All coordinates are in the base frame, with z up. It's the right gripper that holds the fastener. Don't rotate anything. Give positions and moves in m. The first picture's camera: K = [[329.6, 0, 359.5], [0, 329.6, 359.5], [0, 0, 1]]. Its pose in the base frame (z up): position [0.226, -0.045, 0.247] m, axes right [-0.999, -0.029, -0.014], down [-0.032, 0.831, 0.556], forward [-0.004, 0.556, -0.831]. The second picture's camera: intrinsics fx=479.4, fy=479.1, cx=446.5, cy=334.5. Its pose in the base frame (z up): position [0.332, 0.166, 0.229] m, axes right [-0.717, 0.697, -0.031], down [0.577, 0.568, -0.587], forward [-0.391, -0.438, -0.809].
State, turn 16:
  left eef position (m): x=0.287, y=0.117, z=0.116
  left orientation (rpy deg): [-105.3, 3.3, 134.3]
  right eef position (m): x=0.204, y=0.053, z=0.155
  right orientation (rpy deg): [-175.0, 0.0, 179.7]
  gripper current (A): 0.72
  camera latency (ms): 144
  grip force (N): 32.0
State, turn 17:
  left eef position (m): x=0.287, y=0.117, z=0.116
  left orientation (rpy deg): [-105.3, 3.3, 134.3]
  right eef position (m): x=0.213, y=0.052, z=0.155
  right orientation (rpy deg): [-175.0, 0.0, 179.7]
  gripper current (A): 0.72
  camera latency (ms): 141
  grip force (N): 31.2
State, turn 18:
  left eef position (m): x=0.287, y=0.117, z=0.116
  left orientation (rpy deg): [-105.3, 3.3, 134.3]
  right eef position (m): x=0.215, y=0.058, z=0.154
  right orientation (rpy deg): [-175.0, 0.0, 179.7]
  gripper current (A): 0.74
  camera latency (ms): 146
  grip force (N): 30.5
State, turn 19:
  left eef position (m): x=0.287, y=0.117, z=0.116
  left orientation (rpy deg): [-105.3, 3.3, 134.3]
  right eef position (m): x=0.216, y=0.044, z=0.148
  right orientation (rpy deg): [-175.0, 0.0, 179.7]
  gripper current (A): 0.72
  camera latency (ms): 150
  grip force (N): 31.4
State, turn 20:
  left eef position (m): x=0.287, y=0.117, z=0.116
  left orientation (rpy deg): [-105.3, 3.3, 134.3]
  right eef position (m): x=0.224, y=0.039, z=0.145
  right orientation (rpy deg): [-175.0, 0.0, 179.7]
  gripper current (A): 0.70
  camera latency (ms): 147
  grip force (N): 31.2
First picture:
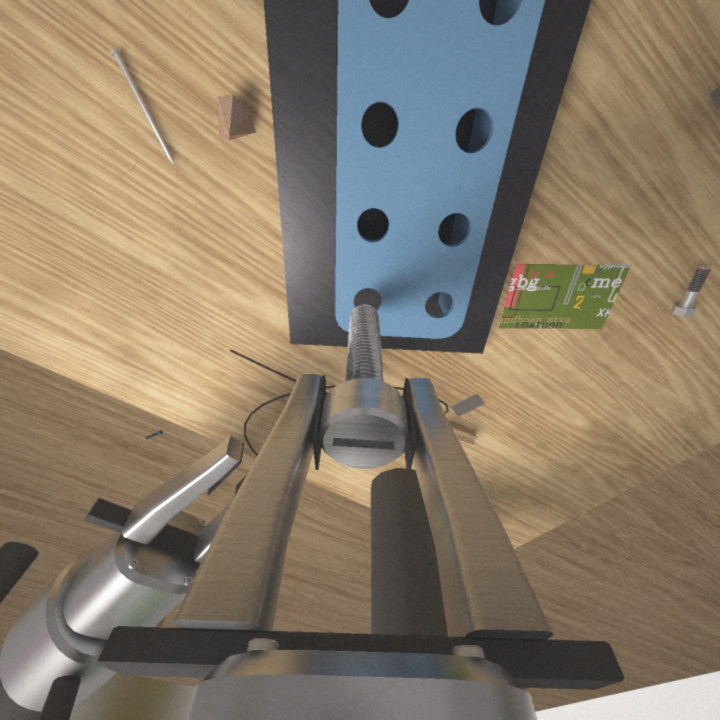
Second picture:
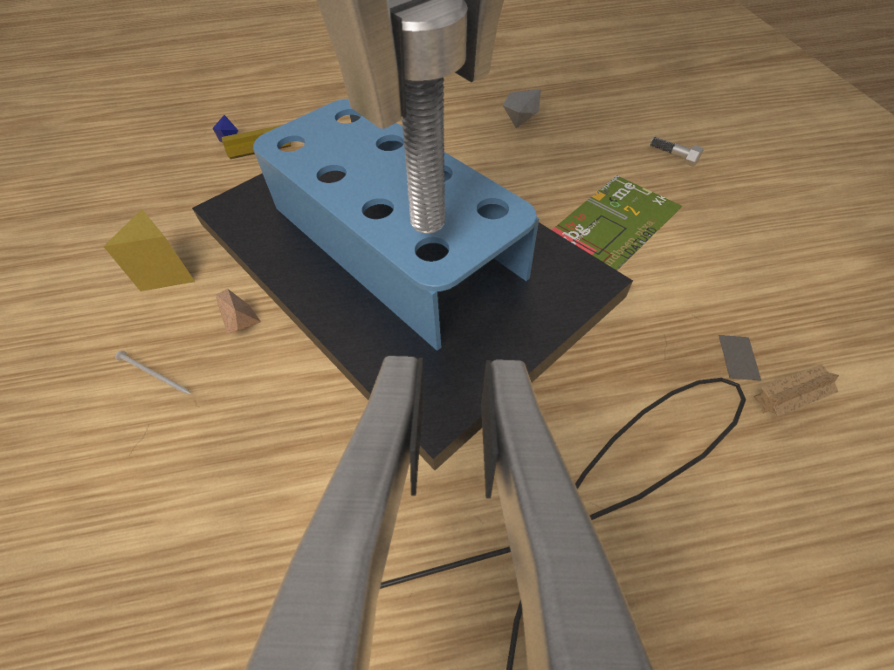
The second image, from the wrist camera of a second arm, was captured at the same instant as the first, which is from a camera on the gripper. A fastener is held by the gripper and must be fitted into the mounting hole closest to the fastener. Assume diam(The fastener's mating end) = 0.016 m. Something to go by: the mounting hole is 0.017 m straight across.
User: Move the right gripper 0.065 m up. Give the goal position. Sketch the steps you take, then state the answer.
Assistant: Now at x=0.224, y=0.039, z=0.145
Move by x=0.000, y=0.000, z=0.065
x: 0.224 + 0.000 = 0.224
y: 0.039 + 0.000 = 0.039
z: 0.145 + 0.065 = 0.210
Answer: x=0.224, y=0.039, z=0.210
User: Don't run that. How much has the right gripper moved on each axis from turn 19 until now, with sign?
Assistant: x=0.008, y=-0.005, z=-0.003
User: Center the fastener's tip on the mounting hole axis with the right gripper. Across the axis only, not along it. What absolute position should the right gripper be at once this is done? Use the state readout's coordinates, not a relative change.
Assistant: x=0.222, y=0.038, z=0.145
